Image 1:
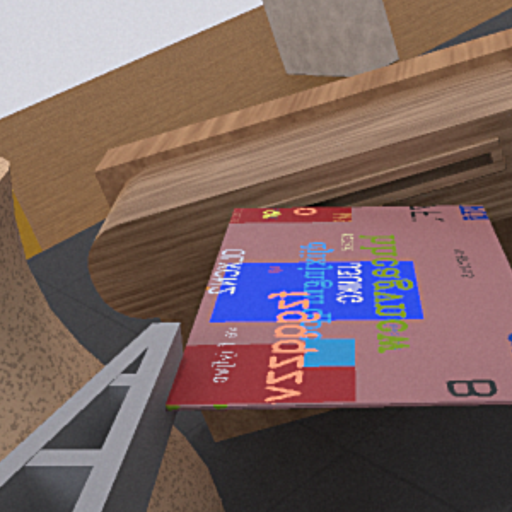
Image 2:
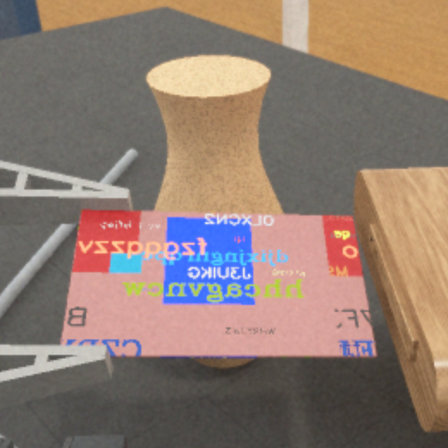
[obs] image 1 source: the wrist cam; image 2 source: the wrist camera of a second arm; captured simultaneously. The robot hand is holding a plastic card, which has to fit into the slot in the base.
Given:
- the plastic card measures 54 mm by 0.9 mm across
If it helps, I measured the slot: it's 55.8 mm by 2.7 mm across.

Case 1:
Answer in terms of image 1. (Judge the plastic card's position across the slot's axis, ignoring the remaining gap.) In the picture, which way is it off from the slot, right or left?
left
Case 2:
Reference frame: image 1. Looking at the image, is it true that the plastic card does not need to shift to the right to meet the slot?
No
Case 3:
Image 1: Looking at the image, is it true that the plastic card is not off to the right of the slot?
Yes
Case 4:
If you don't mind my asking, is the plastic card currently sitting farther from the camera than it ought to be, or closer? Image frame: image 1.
farther
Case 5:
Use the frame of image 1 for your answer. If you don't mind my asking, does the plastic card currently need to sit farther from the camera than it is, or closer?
closer
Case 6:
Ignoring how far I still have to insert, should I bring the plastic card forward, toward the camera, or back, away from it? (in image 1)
I should bring it forward.
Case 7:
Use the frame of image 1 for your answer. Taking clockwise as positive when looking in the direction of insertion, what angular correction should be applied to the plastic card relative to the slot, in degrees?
-16°
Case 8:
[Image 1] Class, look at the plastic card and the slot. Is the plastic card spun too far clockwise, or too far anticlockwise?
clockwise
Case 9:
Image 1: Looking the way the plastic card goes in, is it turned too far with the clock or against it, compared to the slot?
With it
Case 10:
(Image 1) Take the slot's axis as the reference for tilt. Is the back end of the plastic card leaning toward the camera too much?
Yes
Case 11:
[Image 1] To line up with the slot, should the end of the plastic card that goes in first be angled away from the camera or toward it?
toward
